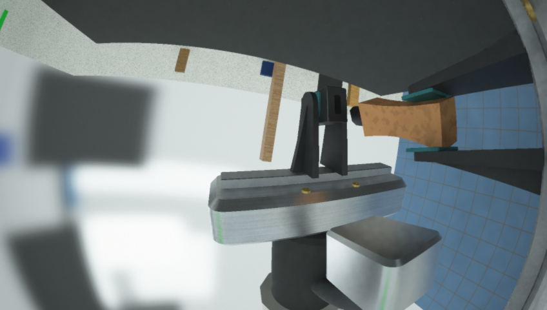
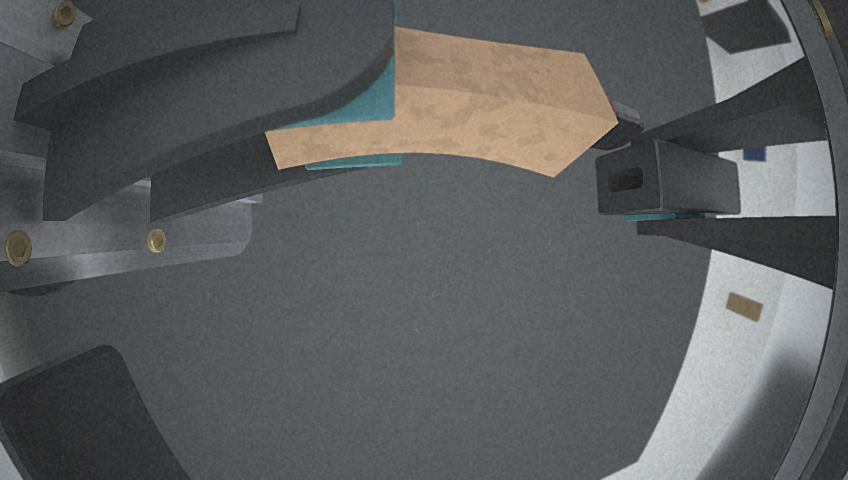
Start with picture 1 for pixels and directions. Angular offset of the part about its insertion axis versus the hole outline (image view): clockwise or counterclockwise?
counterclockwise
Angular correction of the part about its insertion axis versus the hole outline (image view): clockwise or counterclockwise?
clockwise
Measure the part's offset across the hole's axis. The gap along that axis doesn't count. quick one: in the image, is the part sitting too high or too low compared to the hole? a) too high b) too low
b
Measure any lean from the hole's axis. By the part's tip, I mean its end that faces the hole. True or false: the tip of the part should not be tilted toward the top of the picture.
True
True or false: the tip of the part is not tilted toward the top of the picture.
False
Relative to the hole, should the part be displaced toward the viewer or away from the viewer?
Toward the viewer
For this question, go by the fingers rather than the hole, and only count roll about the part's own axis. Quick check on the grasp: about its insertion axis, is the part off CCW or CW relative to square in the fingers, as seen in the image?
CCW
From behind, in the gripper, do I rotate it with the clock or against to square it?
with
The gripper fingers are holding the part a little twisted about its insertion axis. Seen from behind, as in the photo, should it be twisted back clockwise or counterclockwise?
Clockwise
